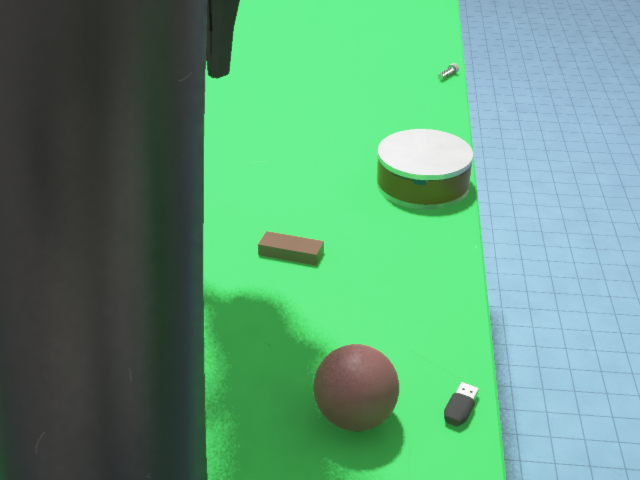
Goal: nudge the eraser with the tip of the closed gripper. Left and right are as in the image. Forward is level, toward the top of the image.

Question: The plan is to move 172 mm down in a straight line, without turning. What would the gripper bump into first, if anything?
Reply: The table
